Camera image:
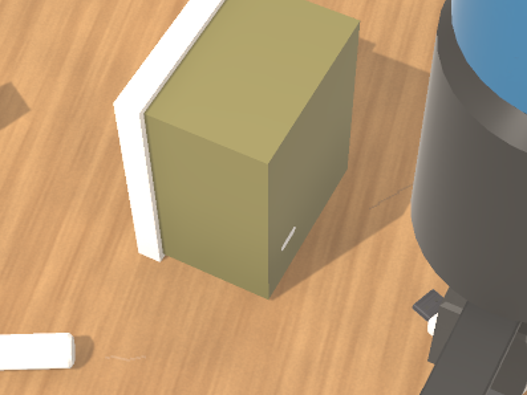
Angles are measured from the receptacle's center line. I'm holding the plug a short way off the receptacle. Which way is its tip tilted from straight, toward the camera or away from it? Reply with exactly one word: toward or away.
away

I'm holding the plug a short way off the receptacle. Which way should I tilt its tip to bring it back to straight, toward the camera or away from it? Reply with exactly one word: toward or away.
toward

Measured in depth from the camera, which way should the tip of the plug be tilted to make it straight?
Toward the camera

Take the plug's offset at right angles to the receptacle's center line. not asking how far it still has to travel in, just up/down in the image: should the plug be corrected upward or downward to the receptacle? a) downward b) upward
b

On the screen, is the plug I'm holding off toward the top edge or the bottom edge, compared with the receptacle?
bottom

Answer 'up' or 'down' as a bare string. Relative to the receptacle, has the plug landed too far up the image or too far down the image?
down

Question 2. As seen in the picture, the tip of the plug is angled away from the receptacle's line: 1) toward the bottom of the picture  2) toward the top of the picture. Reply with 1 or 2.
2

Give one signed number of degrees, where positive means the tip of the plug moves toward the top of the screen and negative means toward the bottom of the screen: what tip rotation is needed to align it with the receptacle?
-16.6

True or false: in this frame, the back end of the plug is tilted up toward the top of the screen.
False
